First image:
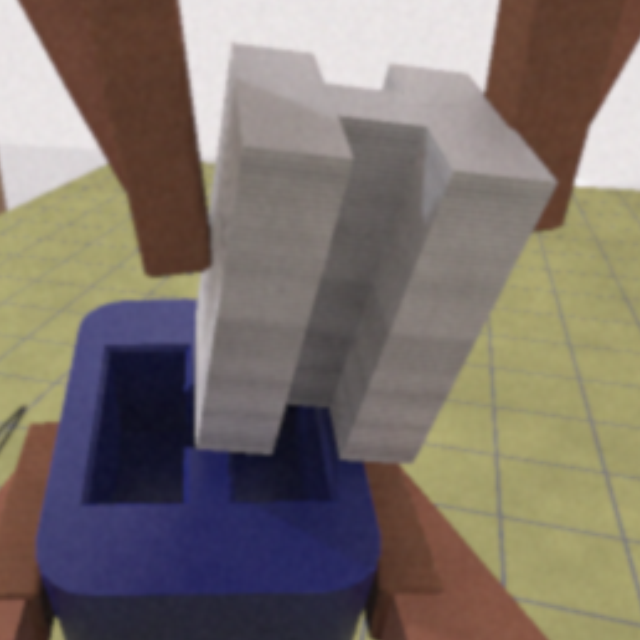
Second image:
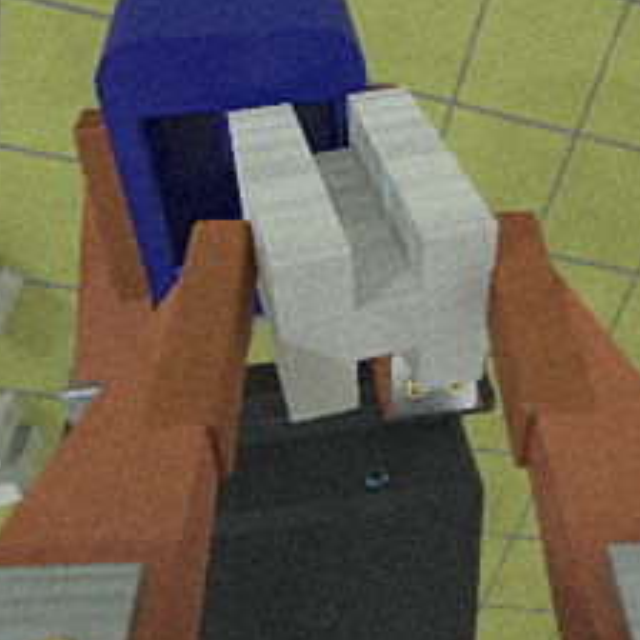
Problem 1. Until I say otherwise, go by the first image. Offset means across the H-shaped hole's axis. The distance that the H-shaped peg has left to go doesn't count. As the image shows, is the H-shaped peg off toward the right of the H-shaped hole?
Yes
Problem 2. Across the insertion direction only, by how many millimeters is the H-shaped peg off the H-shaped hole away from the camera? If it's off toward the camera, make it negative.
+4 mm
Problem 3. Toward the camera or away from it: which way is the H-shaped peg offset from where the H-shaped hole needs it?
Away
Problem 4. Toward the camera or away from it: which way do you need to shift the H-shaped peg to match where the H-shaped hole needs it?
Toward
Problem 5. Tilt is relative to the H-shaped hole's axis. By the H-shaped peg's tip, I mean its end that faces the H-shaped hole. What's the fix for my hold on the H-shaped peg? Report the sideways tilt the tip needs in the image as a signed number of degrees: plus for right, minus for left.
7°
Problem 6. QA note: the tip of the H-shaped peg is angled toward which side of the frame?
Left
